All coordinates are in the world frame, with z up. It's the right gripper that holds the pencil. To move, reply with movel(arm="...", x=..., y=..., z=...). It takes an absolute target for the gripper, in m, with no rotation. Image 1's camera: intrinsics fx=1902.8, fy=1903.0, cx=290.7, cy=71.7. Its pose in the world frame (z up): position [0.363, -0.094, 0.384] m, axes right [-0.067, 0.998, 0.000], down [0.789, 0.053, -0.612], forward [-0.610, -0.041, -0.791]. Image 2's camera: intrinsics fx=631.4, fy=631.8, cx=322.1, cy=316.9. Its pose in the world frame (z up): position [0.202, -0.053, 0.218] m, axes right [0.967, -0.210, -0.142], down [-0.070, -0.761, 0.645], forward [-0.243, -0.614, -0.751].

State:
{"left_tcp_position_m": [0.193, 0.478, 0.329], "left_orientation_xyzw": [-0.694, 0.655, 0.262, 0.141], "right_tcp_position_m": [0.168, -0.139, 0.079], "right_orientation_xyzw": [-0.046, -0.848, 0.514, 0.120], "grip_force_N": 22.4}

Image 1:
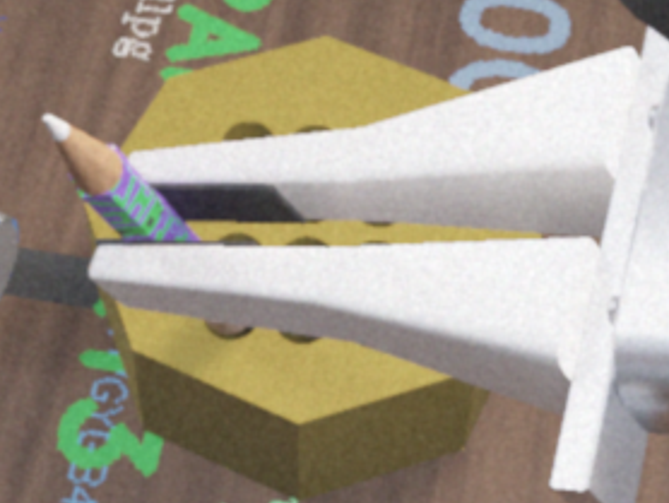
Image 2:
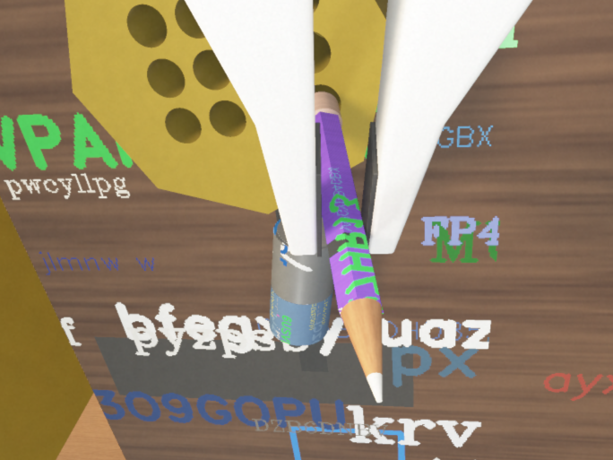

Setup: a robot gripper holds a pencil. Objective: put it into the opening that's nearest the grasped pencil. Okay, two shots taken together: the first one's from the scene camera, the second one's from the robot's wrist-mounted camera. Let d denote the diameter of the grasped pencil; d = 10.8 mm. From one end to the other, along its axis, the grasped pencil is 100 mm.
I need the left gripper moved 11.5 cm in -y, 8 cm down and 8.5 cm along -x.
movel(arm="left", x=0.108, y=0.363, z=0.249)
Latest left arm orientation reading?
[-0.694, 0.655, 0.262, 0.141]
